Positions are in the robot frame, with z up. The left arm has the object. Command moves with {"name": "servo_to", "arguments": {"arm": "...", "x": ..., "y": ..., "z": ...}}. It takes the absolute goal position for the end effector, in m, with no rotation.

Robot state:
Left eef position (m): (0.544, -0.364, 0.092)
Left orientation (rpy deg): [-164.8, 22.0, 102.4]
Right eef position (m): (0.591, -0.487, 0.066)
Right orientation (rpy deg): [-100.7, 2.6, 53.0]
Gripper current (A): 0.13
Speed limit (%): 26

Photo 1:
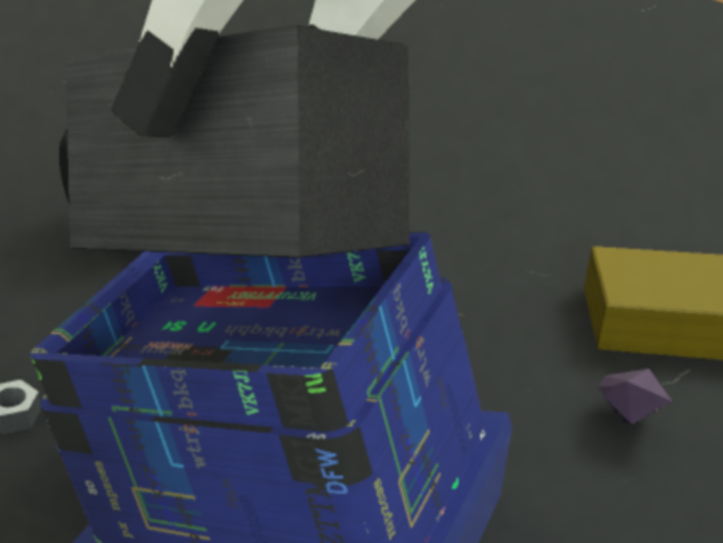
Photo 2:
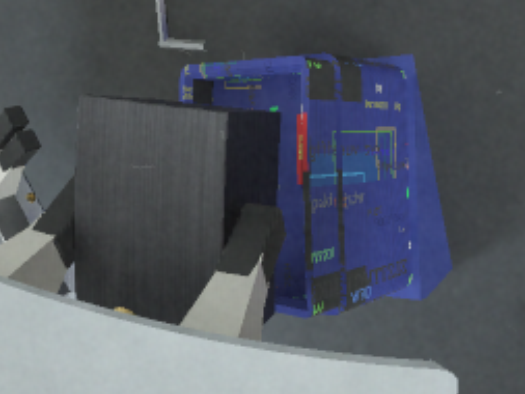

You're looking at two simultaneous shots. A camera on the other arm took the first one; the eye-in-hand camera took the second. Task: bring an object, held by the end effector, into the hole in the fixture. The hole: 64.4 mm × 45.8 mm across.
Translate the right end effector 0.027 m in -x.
{"name": "servo_to", "arguments": {"arm": "right", "x": 0.564, "y": -0.487, "z": 0.066}}
